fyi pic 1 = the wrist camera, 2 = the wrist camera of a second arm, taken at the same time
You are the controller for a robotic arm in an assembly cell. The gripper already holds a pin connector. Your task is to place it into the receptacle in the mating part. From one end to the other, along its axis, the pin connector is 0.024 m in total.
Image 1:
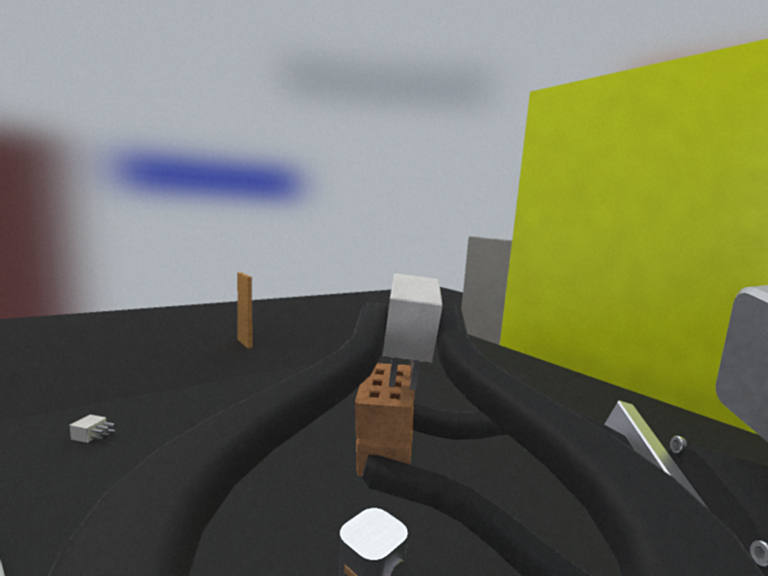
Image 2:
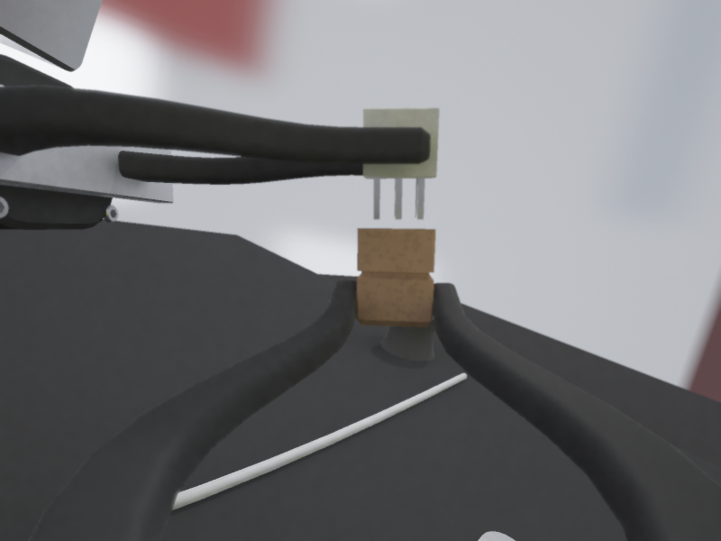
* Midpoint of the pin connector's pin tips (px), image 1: (402, 375)
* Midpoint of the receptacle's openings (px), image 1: (387, 383)
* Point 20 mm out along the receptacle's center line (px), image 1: (387, 310)
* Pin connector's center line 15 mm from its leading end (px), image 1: (411, 322)
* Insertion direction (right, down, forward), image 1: [-0.01, 0.93, 0.37]
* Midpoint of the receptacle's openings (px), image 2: (396, 228)
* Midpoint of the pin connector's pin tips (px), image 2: (397, 218)
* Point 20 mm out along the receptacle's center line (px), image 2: (398, 146)
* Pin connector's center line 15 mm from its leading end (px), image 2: (399, 153)
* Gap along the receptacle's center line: 2.4 mm
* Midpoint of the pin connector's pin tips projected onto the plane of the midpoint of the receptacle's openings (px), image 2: (397, 228)
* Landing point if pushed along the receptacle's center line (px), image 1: (402, 383)
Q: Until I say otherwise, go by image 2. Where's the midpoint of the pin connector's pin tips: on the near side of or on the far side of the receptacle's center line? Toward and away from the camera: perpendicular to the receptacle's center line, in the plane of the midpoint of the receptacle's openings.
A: Near side
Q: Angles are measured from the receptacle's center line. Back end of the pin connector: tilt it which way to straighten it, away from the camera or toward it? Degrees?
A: Away from the camera, 6°
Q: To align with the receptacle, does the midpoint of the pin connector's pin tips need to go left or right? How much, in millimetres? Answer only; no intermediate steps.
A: 0.3 mm left
